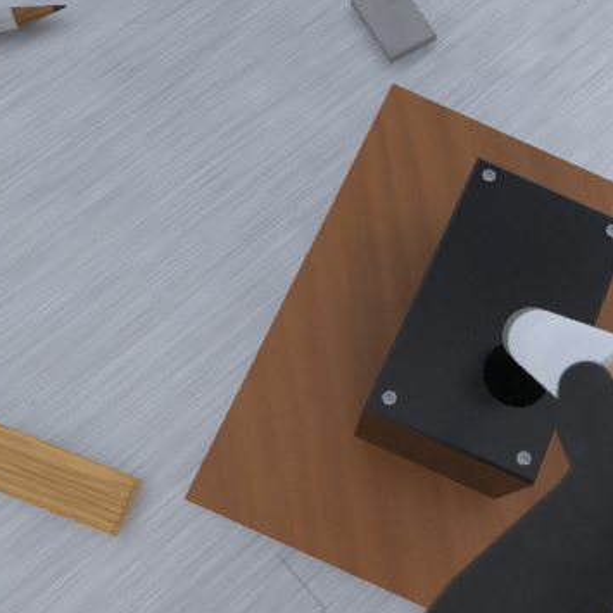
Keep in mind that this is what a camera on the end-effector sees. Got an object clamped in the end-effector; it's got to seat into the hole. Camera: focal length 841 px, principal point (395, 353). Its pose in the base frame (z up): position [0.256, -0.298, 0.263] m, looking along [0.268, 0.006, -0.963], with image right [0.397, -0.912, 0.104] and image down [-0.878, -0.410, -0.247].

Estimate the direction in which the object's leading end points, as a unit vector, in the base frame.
[0.37, 0.04, -0.93]
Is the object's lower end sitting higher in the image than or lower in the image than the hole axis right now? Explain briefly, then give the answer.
Leading end at (530, 335), hole at (516, 373)
Gap along the axis ≈ 17.3 mm
Pushed straight in, it lands at (514, 351)
Its miss has a component of 22.2 px up in the image
Scale that way ≈ 3.39 px/mm
Offset = 22.2 / 3.39 = 6.5 mm
Answer: higher
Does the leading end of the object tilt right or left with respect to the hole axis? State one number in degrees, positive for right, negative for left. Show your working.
Leading end at (530, 335)
50 mm back along its center line: (564, 356)
If it were straight, that would be at (591, 271)
The difference has a component of 26.3 px left
At about 4.65 px/mm, that's 26.3 / 4.65 = 5.7 mm
Its rear end leans asin(5.7 / 50) = 7° that way, so its leading end points right
Answer: 7
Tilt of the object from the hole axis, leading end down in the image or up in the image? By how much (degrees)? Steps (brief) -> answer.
Leading end at (530, 335)
50 mm back along its center line: (564, 356)
If it were straight, that would be at (591, 271)
The difference has a component of 80.2 px down in the image
At about 4.58 px/mm, that's 80.2 / 4.58 = 17.5 mm
Its rear end leans asin(17.5 / 50) = 20° that way, so its leading end points up in the image
Answer: up, 20 degrees
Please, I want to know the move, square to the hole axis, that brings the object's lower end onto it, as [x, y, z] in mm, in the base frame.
[-5.8, -2.9, 0.0]
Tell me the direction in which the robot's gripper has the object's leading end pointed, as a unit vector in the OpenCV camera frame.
[0.02, -0.11, 0.99]
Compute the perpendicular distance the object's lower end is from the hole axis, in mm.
6.5 mm
